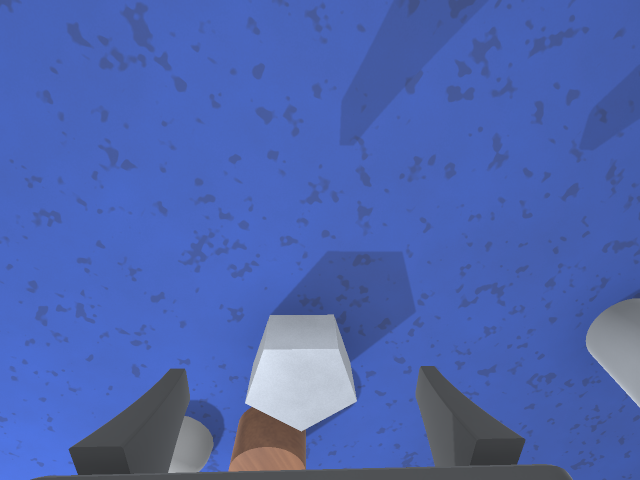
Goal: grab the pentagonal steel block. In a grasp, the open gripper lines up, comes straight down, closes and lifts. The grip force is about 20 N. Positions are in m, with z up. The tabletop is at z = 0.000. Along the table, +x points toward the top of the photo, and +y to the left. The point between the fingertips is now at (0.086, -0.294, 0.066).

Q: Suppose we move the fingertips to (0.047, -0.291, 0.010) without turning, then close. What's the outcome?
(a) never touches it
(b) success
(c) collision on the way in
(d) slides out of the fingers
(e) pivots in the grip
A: b
